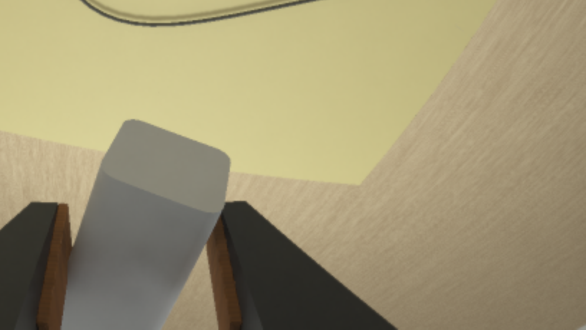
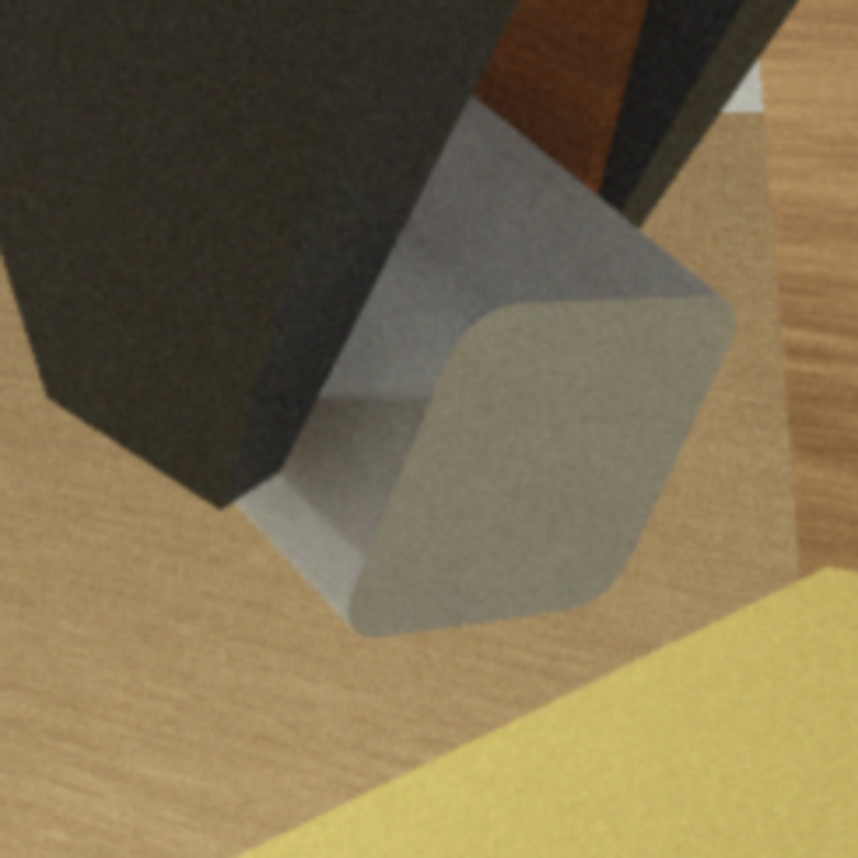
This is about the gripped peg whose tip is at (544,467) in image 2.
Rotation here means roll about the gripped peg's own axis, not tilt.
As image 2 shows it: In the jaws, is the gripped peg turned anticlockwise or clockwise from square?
Clockwise
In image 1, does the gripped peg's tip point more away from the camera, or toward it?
Toward
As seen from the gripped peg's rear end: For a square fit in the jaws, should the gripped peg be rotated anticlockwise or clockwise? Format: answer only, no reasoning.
Clockwise
